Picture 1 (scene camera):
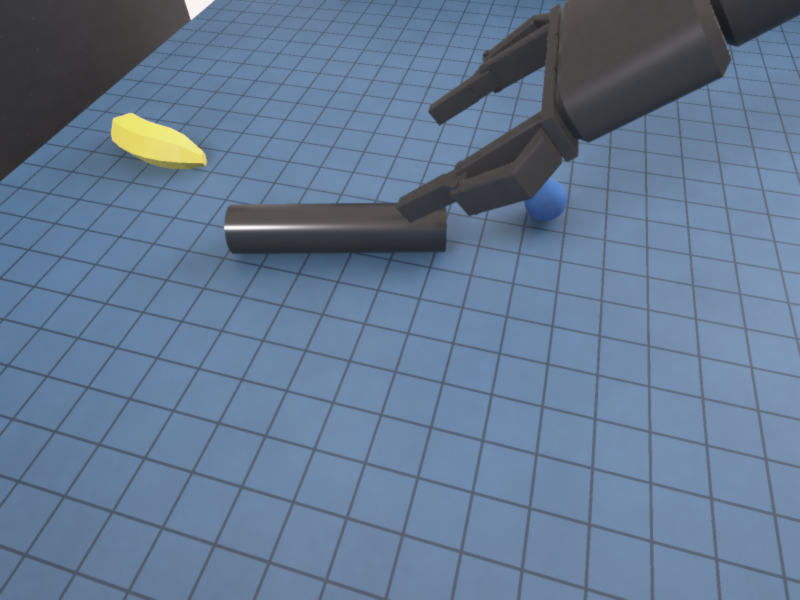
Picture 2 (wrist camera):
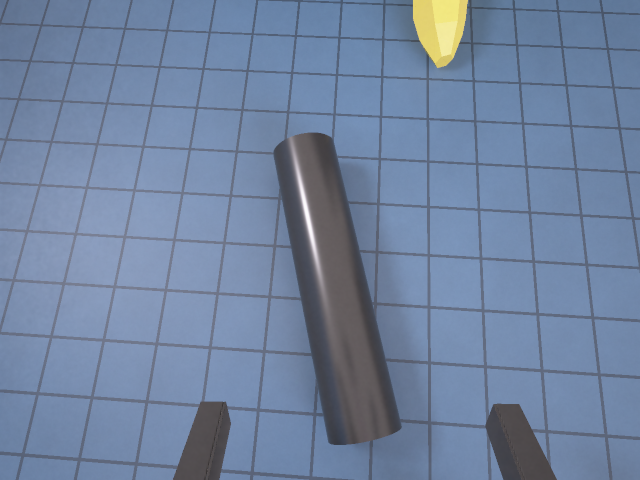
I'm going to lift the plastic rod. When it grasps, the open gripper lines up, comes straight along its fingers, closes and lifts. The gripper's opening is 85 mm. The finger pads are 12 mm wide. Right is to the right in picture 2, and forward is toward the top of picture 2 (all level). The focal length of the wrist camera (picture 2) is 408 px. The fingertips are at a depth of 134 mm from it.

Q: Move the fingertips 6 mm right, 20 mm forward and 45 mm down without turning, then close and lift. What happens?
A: It slips out of the fingers as they lift.
